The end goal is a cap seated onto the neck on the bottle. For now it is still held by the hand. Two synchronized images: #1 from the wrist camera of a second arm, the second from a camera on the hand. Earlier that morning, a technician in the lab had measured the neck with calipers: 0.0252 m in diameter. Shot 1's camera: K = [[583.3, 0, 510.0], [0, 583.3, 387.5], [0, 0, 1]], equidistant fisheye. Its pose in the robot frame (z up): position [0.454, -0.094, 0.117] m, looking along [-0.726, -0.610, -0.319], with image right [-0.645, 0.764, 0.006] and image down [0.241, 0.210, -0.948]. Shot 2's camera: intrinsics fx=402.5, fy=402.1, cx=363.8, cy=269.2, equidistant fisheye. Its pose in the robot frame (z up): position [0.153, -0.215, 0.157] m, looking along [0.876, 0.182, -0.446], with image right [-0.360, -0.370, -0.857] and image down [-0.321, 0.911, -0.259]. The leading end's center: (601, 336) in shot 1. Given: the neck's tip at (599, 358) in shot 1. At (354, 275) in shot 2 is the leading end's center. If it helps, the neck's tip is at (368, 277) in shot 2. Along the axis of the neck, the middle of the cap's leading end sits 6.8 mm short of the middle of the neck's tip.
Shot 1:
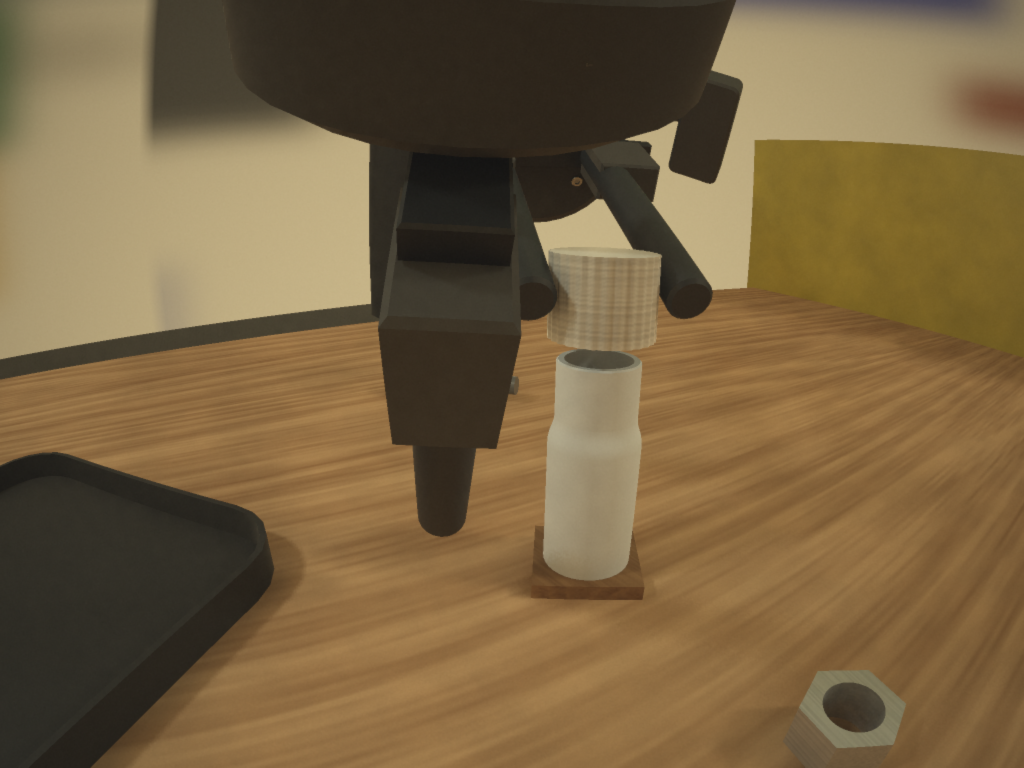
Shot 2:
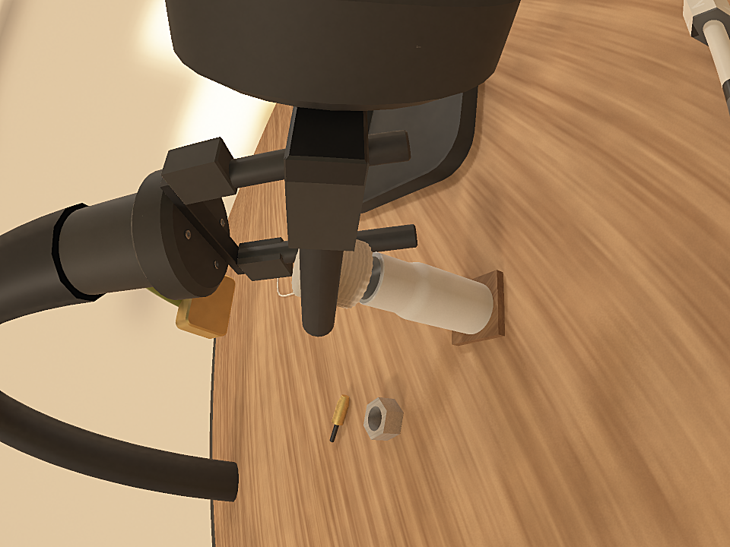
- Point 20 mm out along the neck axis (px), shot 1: (602, 290)
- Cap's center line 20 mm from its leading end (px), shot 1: (604, 267)
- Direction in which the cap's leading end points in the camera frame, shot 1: [-0.01, 0.95, 0.32]
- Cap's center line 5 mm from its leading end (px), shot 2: (345, 272)
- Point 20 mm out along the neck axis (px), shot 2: (329, 266)
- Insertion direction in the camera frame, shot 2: [0.86, 0.26, 0.45]
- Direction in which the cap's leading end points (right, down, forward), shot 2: [0.86, 0.26, 0.45]
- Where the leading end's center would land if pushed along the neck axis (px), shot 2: (367, 278)
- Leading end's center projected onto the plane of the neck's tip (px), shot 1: (600, 359)
